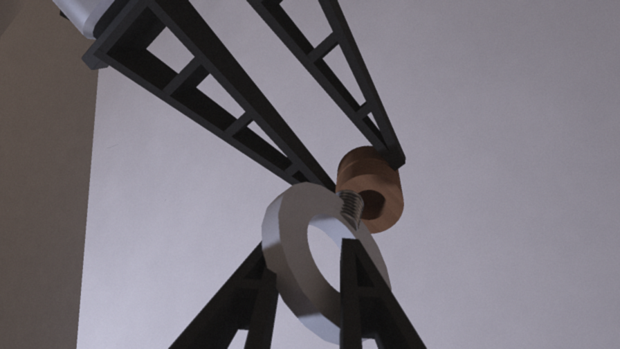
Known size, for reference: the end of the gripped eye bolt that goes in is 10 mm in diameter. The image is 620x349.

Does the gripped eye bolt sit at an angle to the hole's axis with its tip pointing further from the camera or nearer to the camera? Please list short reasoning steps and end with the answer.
Tip at (347, 202)
30 mm back along its center line: (328, 268)
If it were straight, that would be at (345, 265)
The difference has a component of 3.5 px further from the camera
At about 3.32 px/mm, that's 3.5 / 3.32 = 1.1 mm
Its back end leans asin(1.1 / 30) = 2° that way, so its tip points nearer to the camera
=> nearer
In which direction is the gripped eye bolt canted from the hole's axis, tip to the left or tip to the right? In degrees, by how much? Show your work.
Tip at (347, 202)
30 mm back along its center line: (328, 268)
If it were straight, that would be at (345, 265)
The difference has a component of 17.6 px to the left
At about 4.12 px/mm, that's 17.6 / 4.12 = 4.3 mm
Its back end leans asin(4.3 / 30) = 8° that way, so its tip points to the right
=> 8° right
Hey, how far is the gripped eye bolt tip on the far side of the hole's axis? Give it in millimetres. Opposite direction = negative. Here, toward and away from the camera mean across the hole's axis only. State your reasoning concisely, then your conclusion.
Tip at (347, 202), hole at (369, 205)
Gap along the axis ≈ 8.3 mm
Pushed straight in, it lands at (348, 189)
Its miss has a component of 15.6 px nearer to the camera
Scale that way ≈ 2.75 px/mm
Offset = 15.6 / 2.75 = 5.7 mm
=> -5.7
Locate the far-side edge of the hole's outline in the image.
(368, 220)
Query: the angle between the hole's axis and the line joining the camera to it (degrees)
31
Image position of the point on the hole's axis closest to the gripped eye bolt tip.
(369, 219)
